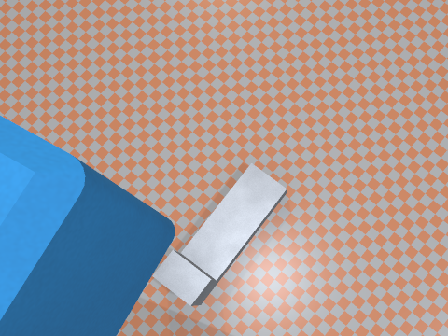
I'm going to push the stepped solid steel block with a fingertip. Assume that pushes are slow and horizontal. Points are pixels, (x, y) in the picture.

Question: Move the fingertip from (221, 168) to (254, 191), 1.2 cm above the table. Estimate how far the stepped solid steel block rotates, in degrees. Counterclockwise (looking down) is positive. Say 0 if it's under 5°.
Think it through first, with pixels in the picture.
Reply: In the picture, it goes mostly right.
The center of mass is at (215, 245).
The push's line passes above the center of mass.
Pushing right, above the center of mass, turns it clockwise.
Answer: -21
